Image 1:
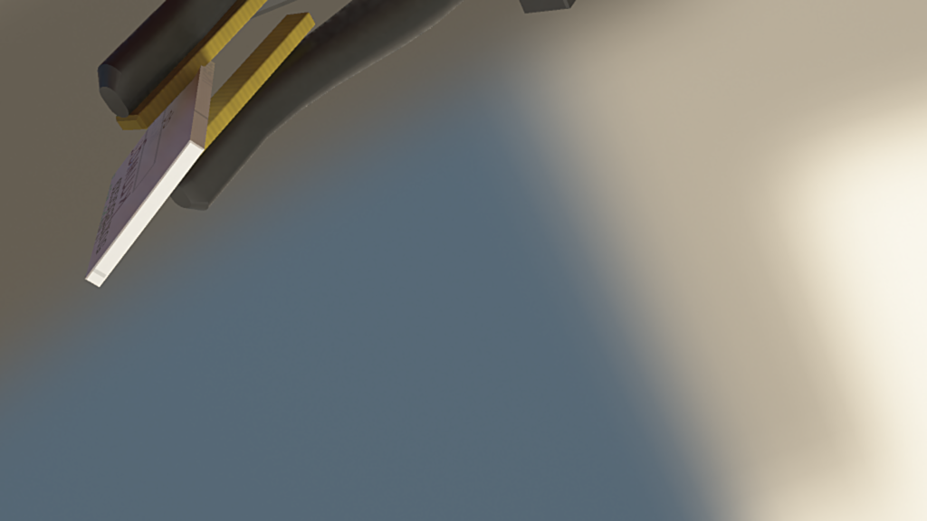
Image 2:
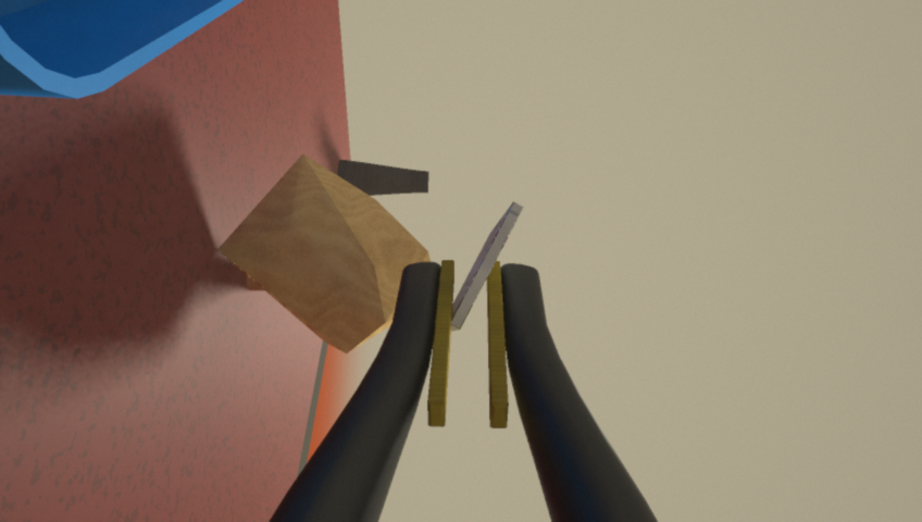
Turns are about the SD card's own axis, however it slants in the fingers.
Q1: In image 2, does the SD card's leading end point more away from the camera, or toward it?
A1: away
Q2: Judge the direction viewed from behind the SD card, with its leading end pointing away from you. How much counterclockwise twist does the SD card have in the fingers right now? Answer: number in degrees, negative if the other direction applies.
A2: -26
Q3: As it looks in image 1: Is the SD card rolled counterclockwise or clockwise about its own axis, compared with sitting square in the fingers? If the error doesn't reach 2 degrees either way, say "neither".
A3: counterclockwise
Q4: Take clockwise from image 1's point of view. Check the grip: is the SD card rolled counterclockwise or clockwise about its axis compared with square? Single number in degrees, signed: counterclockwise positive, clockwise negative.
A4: 26
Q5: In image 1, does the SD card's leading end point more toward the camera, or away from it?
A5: toward
